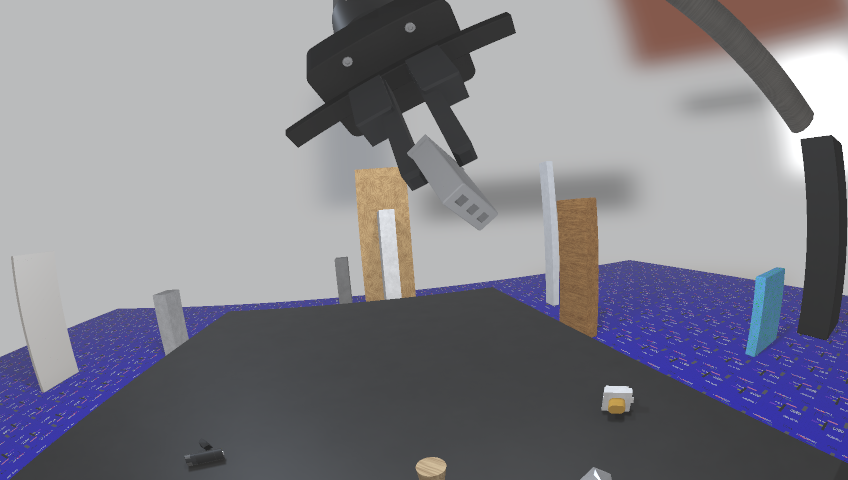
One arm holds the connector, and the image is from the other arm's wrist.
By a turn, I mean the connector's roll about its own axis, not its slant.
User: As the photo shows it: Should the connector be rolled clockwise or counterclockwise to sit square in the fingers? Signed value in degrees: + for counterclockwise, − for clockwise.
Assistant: -16.2

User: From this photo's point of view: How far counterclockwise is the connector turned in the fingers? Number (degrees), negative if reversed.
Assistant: +16.2
